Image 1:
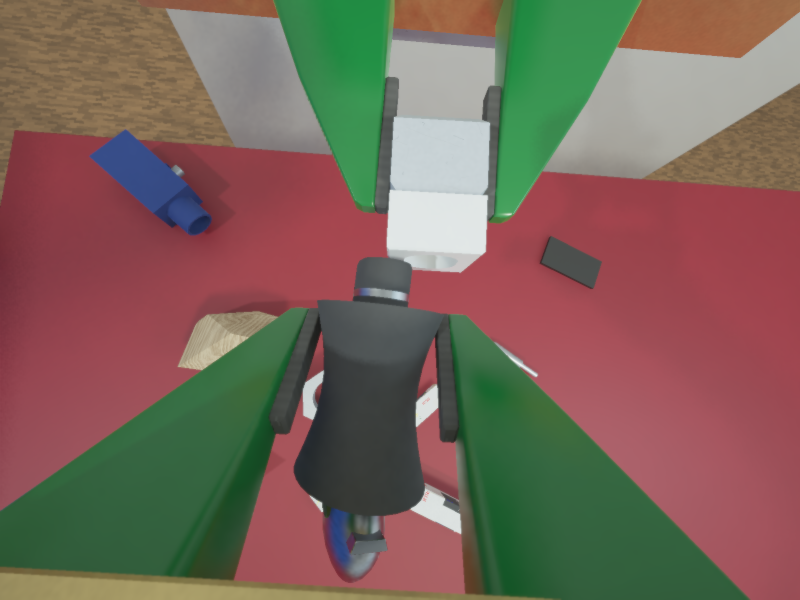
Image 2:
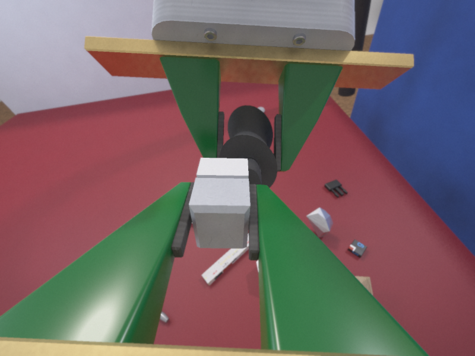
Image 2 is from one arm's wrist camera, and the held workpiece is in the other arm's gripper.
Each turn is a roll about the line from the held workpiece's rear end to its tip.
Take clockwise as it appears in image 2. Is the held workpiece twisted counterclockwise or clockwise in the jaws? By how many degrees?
counterclockwise, 22 degrees
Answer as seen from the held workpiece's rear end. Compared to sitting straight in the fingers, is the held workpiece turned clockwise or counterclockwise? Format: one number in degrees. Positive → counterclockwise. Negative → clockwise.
-22
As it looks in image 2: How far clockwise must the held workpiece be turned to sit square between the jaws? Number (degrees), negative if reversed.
22
